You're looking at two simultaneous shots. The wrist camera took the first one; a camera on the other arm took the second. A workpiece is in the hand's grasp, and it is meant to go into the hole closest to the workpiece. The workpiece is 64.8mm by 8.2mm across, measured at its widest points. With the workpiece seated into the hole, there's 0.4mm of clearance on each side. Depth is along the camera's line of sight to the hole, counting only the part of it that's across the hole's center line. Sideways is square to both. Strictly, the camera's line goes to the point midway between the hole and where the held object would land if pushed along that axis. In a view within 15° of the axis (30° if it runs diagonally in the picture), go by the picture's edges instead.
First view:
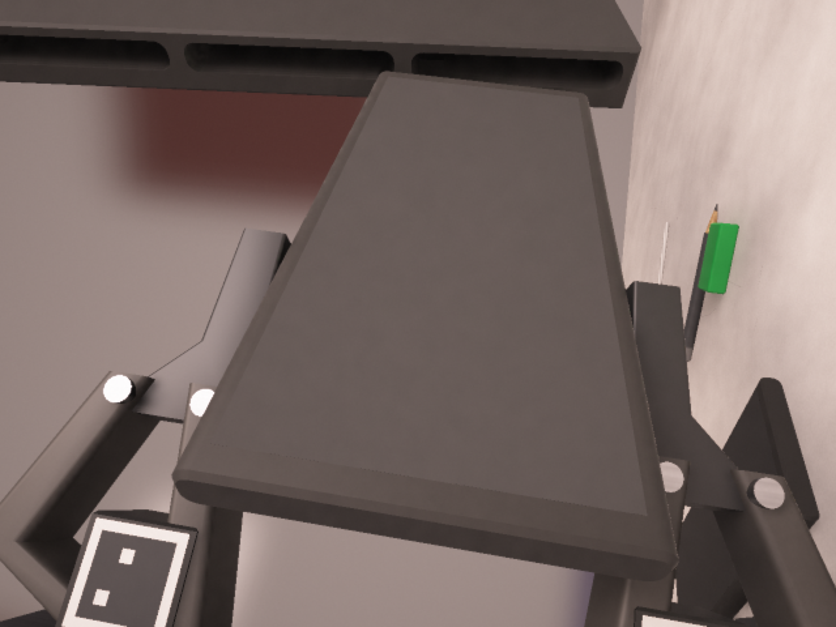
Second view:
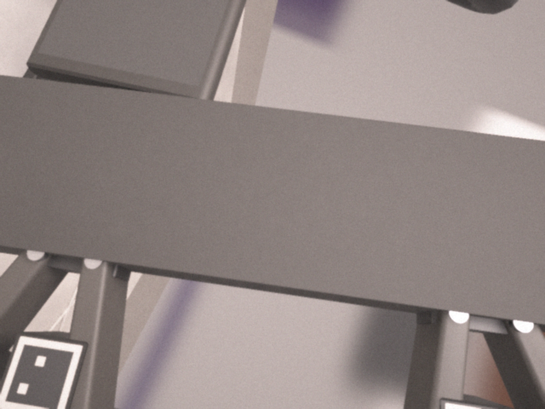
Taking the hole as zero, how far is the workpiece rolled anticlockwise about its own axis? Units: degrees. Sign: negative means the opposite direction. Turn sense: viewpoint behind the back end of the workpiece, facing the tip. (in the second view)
-1

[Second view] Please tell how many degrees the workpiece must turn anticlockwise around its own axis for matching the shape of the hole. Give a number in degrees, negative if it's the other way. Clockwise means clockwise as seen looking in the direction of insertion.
1

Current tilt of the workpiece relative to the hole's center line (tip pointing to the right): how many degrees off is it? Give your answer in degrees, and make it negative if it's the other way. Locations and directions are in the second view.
-3

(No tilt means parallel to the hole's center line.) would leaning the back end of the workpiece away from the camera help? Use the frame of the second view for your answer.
yes
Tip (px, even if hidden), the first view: (481, 94)
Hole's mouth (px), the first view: (516, 71)
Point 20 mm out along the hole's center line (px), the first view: (522, 102)
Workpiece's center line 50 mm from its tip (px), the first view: (468, 175)
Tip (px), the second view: (116, 89)
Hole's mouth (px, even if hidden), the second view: (71, 96)
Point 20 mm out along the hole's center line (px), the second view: (90, 46)
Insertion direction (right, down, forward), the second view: [-0.14, 0.94, -0.32]
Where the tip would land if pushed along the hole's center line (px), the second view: (110, 108)
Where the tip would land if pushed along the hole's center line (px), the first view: (480, 83)
